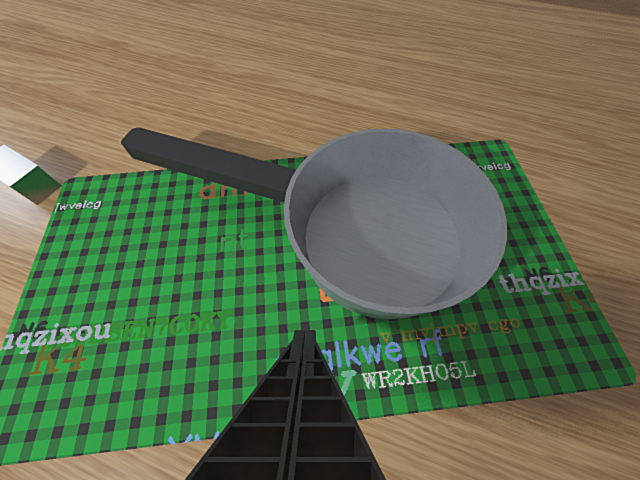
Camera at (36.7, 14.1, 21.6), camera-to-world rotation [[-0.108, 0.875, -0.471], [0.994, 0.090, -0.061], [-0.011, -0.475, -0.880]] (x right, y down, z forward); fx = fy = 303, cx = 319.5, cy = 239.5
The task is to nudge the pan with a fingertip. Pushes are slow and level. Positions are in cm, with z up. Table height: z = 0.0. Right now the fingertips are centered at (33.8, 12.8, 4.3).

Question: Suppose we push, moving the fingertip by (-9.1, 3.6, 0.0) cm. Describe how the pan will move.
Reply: It slides along with almost no turn.
